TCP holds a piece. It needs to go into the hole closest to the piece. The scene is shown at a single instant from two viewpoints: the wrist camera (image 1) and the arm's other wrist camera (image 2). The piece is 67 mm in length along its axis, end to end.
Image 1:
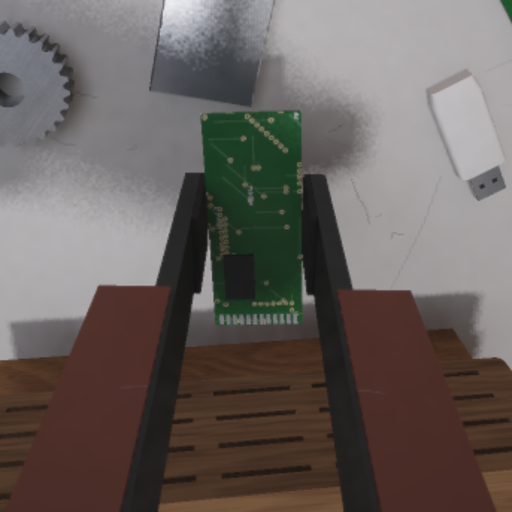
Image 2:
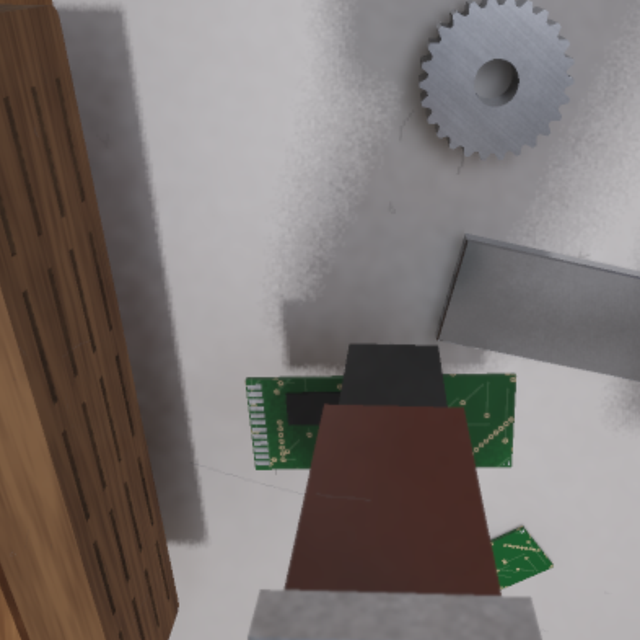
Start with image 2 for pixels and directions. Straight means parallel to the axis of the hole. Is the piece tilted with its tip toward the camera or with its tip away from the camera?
It's tilted 2° with its tip away from the camera.

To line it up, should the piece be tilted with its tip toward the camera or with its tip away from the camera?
Tilt it 2° with its tip toward the camera.

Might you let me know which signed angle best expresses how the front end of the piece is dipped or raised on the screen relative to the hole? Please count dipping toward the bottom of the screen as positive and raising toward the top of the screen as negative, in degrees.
+2°

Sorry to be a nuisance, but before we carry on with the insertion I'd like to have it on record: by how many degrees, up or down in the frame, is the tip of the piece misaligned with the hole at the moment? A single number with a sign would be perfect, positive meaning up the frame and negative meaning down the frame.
-2°
